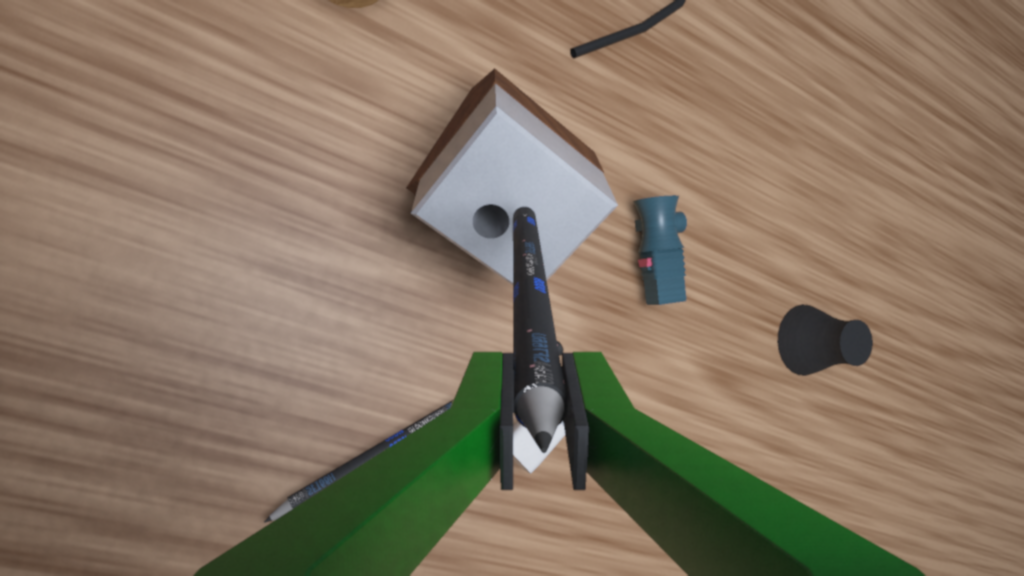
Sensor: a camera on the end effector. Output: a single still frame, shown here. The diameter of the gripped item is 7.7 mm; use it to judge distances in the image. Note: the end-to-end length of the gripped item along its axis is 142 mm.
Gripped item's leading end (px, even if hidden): [524, 217]
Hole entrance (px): [491, 221]
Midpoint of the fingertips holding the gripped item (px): [537, 378]
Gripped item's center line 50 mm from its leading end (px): [527, 256]
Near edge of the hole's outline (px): [489, 204]
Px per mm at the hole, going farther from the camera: 2.6
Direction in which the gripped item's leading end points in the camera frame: [0.00, -0.31, 0.95]
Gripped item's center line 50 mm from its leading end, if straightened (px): [533, 290]
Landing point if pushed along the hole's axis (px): [522, 203]

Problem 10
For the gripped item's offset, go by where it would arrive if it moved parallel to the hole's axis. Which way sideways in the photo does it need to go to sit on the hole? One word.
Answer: left

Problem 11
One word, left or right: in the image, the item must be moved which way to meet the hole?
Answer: left

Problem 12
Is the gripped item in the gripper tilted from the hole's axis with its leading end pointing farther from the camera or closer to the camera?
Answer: Farther

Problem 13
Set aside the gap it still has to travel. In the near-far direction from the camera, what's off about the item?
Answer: It's too near the camera.

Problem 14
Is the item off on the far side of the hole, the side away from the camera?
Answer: No
